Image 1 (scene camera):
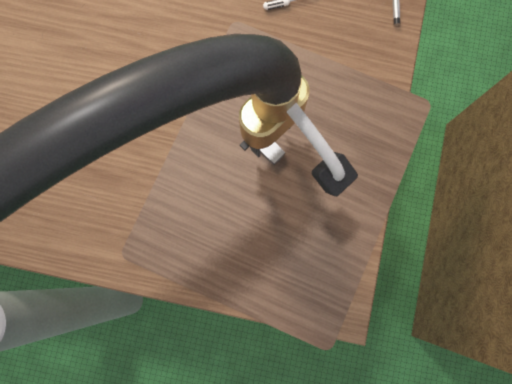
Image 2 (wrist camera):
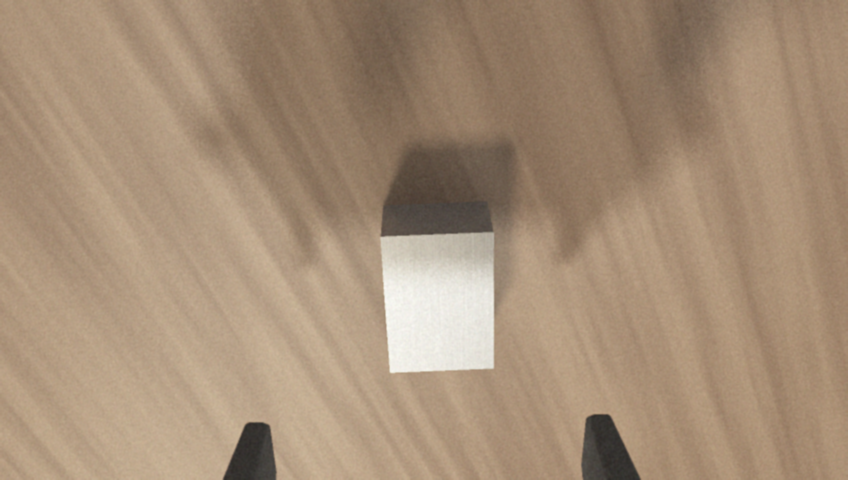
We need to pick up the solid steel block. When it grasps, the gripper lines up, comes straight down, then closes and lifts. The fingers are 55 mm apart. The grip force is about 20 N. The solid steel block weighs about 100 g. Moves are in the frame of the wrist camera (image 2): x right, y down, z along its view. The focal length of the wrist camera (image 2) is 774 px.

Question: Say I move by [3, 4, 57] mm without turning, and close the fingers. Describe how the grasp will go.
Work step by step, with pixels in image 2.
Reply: Open fingertips: [330, 402] and [549, 397]
Their height above the table: 5 mm
Way in: clear.
Between the pads: nothing. They close 9 mm to the side of it.
Answer: The fingers miss it, and close on air.
